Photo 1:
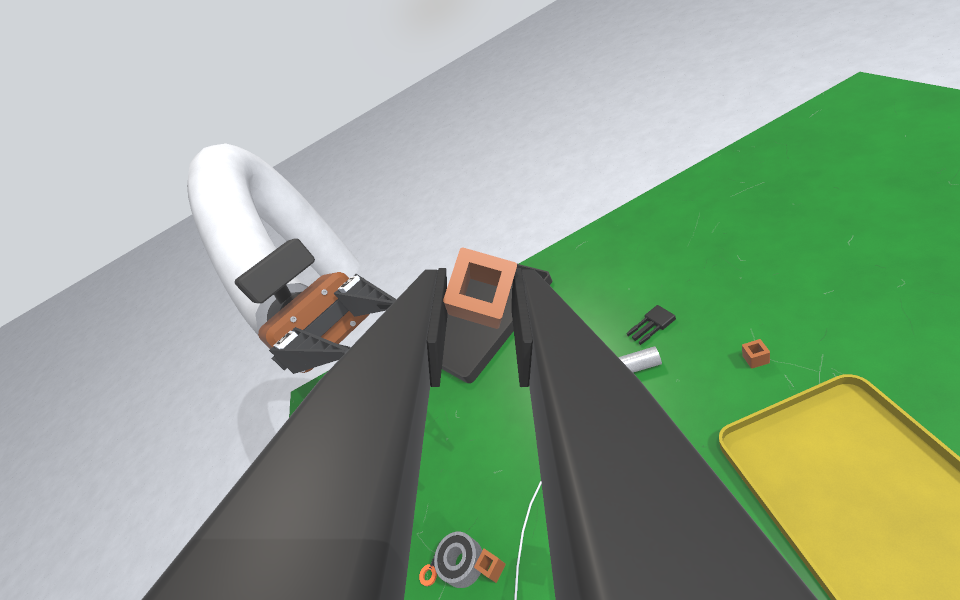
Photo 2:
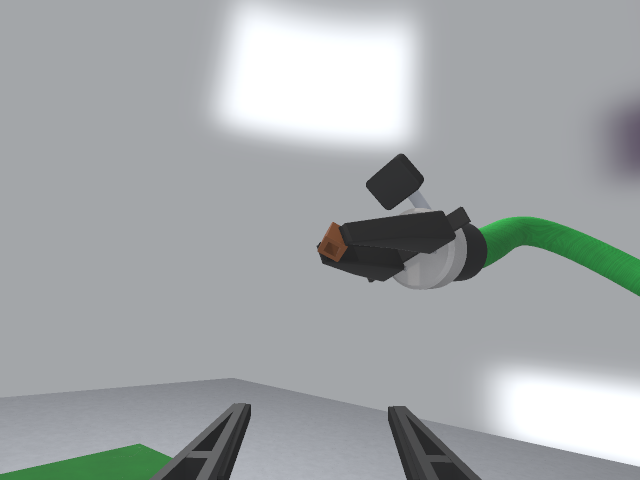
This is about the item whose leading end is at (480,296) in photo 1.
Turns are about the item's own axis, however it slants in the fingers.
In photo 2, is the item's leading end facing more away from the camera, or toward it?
toward

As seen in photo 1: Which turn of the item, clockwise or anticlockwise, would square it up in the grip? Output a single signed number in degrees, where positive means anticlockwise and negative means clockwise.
17

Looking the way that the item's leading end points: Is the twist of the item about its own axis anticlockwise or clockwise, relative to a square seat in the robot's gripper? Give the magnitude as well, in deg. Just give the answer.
clockwise, 17°

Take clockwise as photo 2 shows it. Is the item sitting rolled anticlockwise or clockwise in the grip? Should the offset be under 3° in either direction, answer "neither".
anticlockwise
